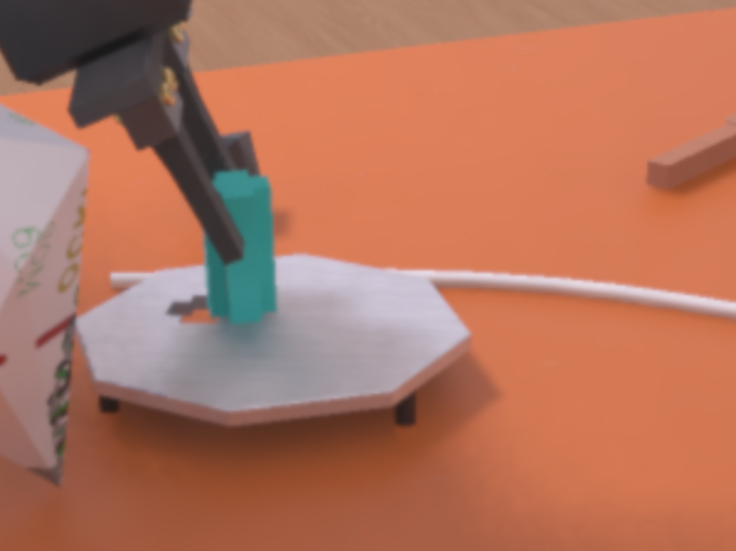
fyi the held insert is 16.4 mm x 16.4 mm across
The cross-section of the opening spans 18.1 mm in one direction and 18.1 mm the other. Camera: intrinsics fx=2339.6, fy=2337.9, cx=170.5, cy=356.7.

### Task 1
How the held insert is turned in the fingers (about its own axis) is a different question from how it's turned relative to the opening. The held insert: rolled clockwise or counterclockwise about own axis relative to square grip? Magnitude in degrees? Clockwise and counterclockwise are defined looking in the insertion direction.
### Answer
9° counterclockwise
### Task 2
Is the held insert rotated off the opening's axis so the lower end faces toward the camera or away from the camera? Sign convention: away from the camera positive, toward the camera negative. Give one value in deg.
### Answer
+3
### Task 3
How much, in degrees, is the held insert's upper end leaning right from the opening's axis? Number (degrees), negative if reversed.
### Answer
-1
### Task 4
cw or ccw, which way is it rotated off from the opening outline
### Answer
ccw
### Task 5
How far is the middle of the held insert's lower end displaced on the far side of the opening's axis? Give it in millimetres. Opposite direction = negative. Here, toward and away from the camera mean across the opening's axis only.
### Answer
-2
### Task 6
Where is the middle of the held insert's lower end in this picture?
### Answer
[242, 308]
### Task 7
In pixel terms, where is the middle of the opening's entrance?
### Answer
[204, 309]
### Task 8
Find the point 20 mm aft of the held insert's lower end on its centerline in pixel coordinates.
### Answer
[237, 233]
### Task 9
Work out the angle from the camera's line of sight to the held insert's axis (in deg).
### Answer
65
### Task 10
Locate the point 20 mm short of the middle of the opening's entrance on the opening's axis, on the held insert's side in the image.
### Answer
[200, 233]
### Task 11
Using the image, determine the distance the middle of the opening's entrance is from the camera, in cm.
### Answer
57.7 cm
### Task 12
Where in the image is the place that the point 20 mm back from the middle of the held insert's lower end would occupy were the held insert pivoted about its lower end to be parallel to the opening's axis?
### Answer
[238, 232]
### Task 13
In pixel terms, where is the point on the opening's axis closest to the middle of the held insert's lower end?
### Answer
[204, 306]
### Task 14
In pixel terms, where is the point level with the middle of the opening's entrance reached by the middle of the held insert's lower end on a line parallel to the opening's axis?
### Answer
[242, 310]
